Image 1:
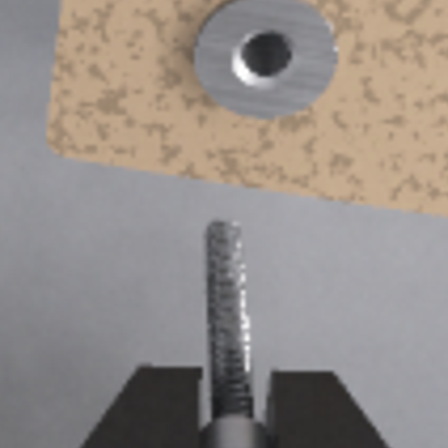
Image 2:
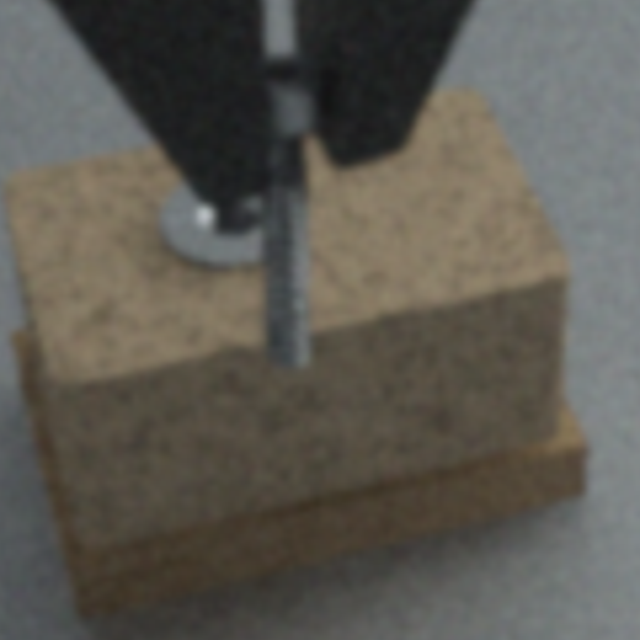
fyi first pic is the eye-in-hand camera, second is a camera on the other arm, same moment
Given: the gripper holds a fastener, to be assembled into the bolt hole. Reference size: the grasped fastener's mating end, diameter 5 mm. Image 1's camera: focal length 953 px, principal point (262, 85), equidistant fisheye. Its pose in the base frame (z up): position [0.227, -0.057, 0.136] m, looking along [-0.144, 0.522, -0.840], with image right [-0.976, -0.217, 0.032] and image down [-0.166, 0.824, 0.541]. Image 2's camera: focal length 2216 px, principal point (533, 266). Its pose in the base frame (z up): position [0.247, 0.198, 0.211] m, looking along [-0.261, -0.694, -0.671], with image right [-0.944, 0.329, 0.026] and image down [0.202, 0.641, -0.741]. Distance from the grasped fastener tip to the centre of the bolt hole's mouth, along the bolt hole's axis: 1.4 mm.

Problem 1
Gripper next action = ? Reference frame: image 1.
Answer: Move the fastener 6 mm to the right and 26 mm toward the viewer. Then slide it straight in.
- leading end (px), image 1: (222, 231)
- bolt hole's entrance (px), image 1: (266, 59)
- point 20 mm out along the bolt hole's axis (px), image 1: (273, 162)
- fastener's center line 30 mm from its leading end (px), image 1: (232, 411)
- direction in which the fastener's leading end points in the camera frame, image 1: [-0.07, -0.54, 0.84]
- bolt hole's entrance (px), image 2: (233, 214)
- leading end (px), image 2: (287, 354)
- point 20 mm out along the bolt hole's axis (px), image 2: (221, 80)
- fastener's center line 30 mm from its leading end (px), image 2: (283, 139)
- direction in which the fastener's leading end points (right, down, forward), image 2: [-0.06, 0.75, 0.66]
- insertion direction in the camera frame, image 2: [-0.03, 0.74, 0.67]
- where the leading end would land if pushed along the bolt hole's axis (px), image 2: (288, 364)
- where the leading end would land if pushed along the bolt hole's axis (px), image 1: (222, 224)

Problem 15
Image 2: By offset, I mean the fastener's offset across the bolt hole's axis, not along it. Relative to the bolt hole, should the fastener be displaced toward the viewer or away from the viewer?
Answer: Away from the viewer

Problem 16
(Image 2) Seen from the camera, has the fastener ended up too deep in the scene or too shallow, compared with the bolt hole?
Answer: Too shallow
